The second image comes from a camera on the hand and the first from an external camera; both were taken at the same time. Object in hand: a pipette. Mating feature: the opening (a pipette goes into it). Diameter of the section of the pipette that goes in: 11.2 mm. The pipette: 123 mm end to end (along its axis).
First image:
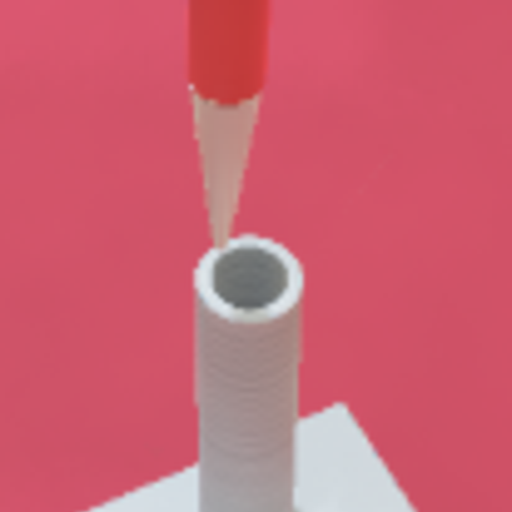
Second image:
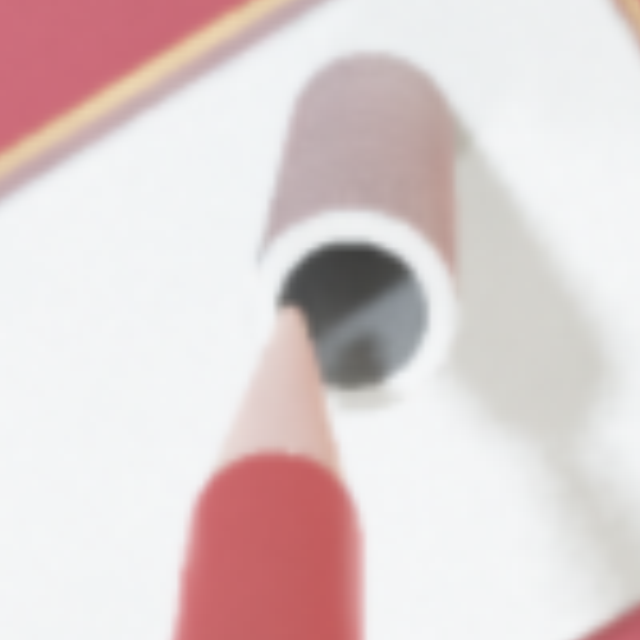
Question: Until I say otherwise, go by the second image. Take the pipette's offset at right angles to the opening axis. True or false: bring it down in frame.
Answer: True

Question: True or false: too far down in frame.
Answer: False

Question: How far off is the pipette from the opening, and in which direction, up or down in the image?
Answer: 1 mm up

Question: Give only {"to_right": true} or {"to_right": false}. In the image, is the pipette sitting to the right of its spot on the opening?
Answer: {"to_right": false}

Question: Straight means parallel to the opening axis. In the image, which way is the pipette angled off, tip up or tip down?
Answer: Tip up

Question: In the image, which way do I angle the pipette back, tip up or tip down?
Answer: Tip down

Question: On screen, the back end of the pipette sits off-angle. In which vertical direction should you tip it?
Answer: Up
